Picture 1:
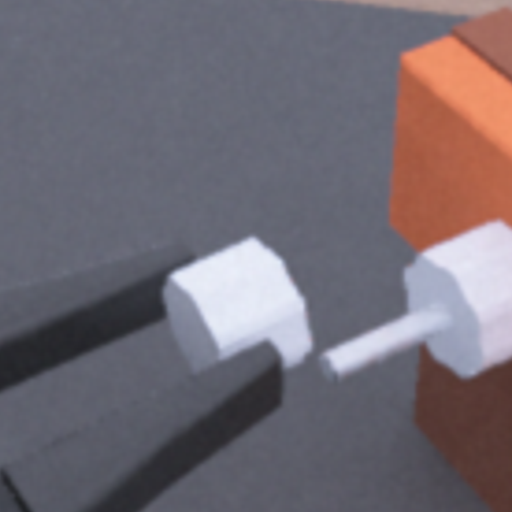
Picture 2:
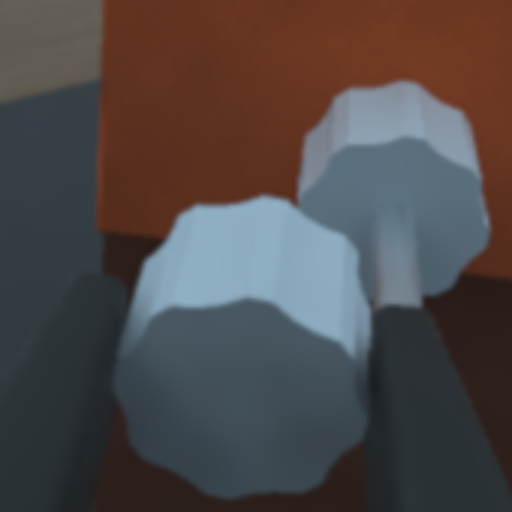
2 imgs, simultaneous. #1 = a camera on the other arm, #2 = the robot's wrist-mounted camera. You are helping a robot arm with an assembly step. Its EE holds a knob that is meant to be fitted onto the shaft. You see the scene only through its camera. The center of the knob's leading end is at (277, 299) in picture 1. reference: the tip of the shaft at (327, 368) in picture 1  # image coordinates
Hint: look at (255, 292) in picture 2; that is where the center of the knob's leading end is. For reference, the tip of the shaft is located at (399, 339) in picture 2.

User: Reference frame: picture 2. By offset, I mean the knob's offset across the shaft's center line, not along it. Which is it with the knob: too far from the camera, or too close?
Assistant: Too close to the camera, 5.5 mm.
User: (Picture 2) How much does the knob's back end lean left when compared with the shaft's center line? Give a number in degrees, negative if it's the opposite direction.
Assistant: 1
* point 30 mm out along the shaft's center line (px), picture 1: (184, 434)
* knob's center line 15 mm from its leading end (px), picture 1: (207, 331)
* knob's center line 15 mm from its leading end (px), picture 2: (240, 383)
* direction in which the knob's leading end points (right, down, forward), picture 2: [0.13, -0.43, 0.89]
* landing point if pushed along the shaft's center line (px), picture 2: (256, 288)
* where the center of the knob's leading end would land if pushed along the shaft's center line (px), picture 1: (280, 298)
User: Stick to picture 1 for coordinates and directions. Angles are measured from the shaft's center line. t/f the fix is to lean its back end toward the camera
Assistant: true
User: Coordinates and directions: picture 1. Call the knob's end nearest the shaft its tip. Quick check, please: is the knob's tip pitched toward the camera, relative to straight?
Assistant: Yes
